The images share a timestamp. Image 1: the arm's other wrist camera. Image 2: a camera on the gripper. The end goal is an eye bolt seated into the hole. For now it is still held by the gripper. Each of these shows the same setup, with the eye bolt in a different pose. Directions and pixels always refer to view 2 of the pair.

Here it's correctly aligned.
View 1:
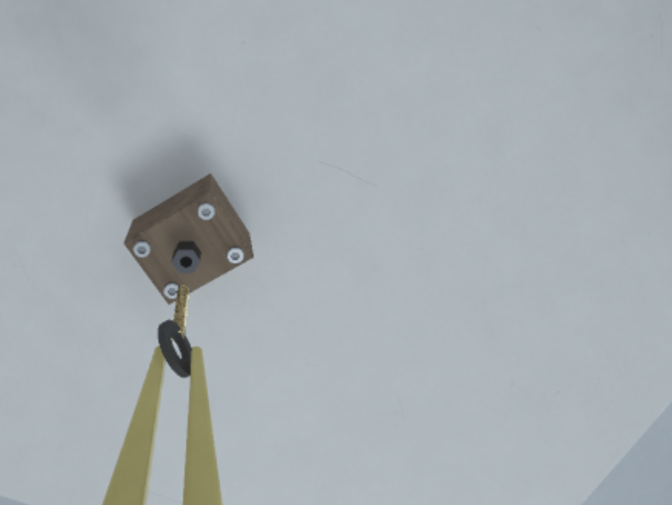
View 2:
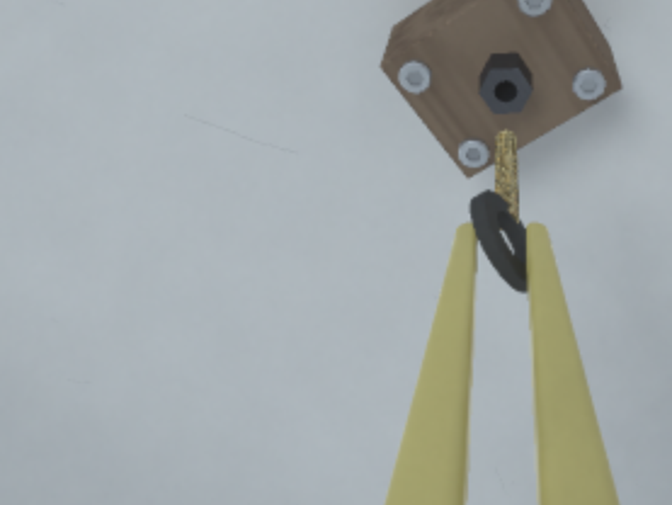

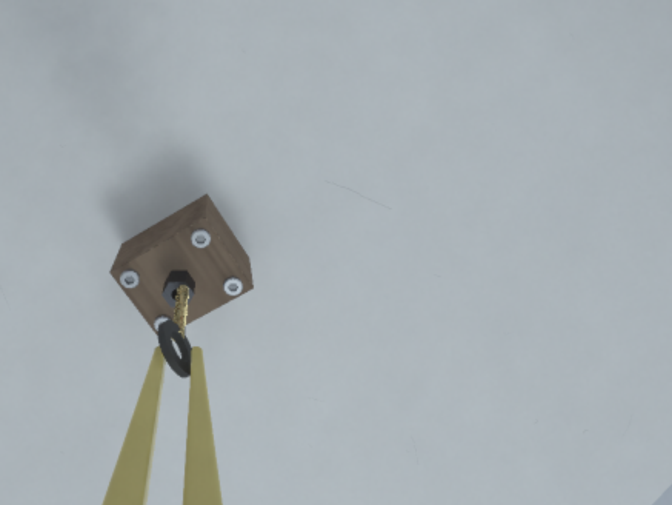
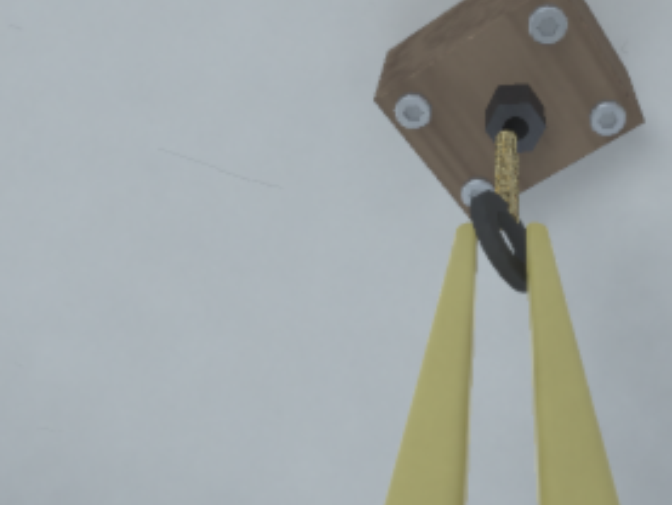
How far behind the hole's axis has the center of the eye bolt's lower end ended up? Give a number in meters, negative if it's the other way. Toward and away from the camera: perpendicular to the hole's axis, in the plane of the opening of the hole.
0.0020
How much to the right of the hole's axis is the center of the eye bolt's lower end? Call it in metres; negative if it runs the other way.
-0.0018
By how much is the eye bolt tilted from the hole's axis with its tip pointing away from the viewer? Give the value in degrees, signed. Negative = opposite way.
0.1
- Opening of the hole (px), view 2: (515,128)
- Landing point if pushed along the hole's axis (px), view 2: (506,139)
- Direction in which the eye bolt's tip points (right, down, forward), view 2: [0.00, -0.58, 0.81]

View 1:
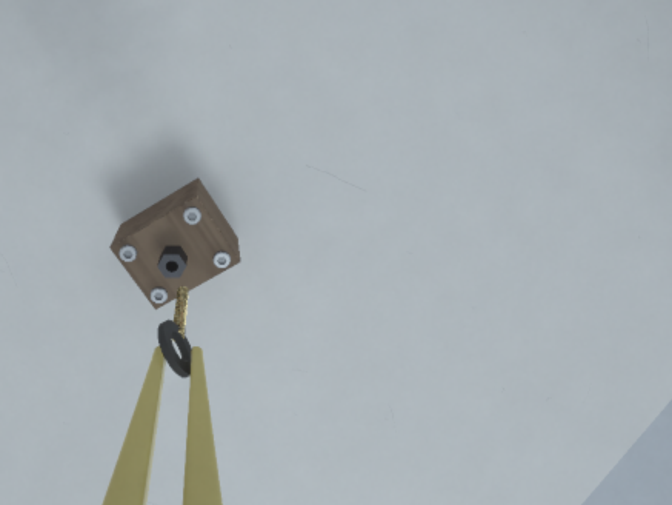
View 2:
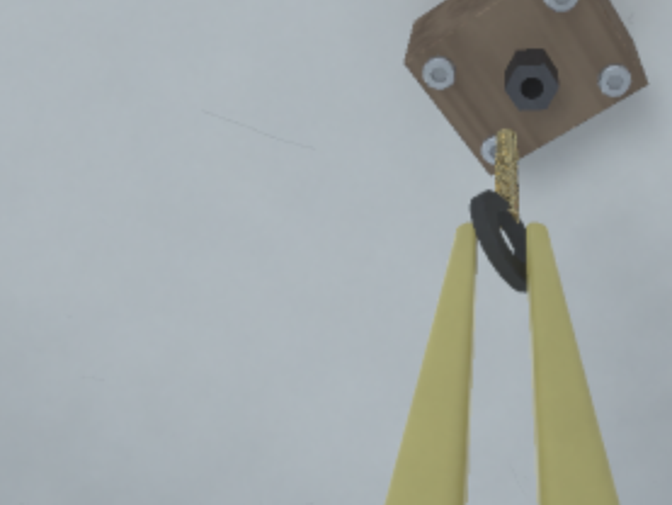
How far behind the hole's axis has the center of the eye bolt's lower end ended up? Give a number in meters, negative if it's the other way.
0.0005
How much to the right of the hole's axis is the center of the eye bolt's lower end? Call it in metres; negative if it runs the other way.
-0.0053
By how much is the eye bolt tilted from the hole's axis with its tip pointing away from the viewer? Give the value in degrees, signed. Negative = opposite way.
0.0
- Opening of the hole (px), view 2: (531,88)
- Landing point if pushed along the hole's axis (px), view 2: (505,91)
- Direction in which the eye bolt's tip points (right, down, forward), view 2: [0.00, -0.59, 0.81]

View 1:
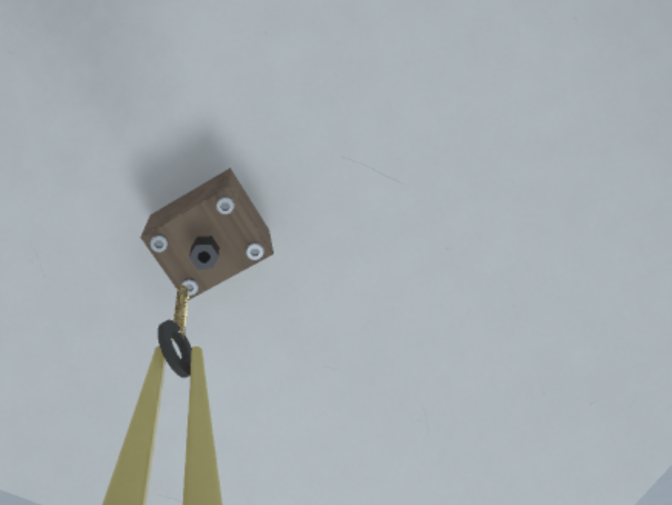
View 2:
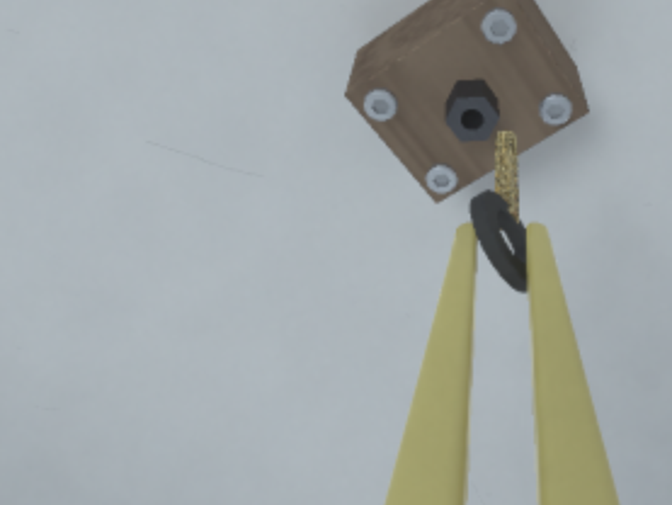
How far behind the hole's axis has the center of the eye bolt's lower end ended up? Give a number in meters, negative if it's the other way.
-0.0042
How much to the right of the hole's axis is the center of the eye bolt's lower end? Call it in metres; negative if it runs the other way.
0.0063
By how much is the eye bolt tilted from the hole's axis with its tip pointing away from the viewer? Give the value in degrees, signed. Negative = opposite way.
0.8
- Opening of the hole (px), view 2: (472,119)
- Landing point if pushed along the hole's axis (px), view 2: (502,99)
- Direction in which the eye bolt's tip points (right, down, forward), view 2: [0.00, -0.58, 0.81]

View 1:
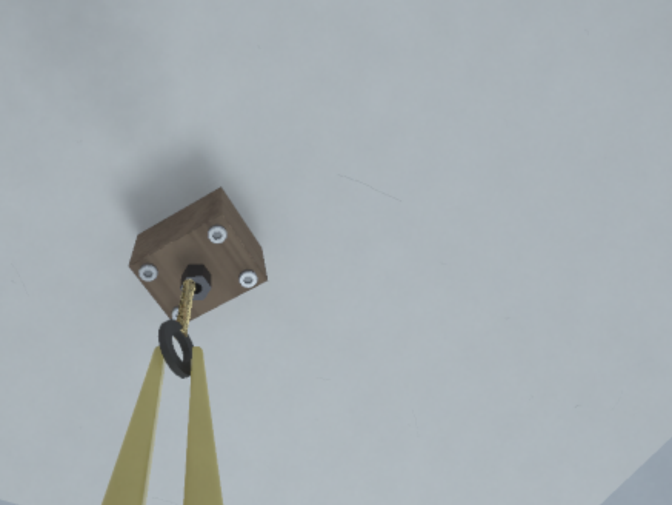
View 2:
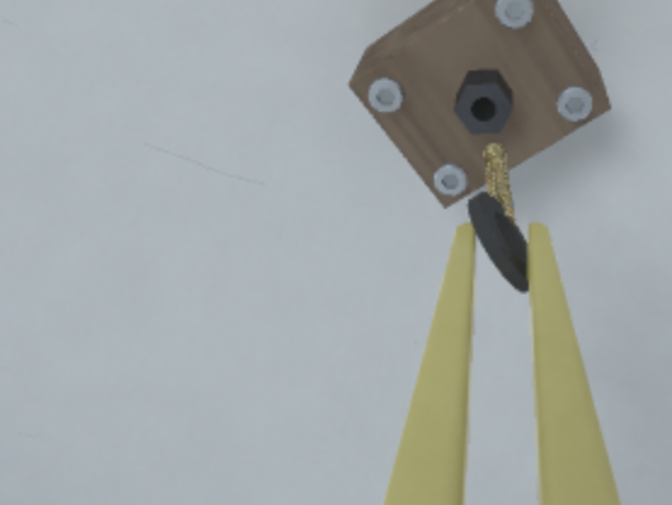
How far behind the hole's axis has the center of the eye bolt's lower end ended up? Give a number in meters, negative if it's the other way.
0.0058
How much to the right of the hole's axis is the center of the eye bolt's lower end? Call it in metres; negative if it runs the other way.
0.0023
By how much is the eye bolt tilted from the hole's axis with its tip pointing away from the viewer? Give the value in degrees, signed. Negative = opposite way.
0.0
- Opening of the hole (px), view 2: (483,109)
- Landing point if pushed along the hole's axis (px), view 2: (495,139)
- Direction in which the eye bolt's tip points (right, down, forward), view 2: [-0.05, -0.52, 0.85]
